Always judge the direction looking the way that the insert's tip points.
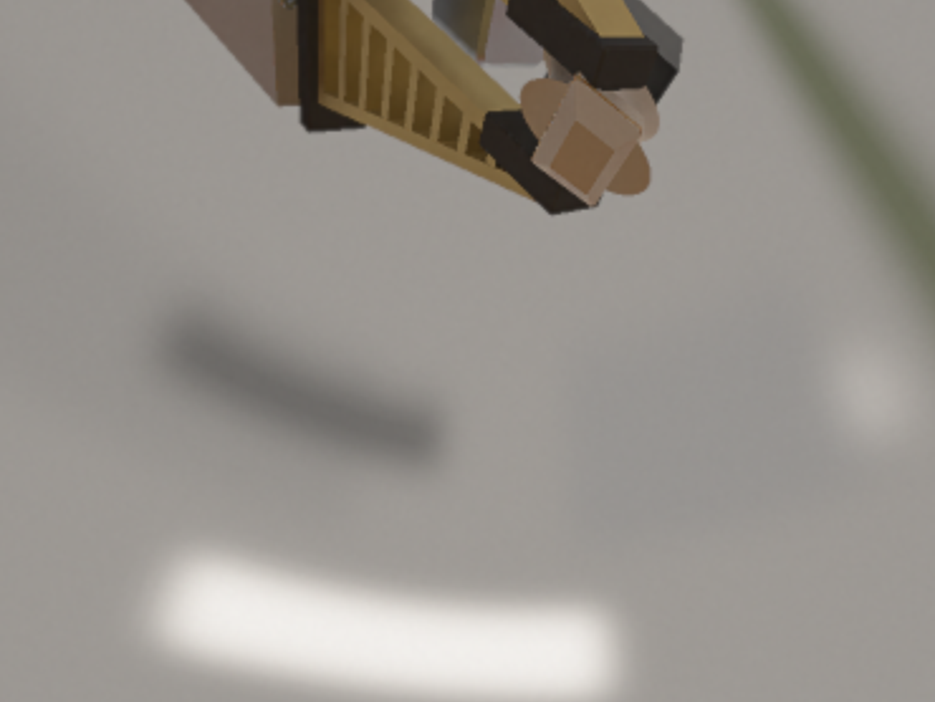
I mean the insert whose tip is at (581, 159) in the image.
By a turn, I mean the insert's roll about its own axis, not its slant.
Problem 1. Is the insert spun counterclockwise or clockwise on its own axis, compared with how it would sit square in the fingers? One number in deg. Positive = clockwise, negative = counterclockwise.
-14
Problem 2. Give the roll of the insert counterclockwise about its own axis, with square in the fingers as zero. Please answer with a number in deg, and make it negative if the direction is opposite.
14
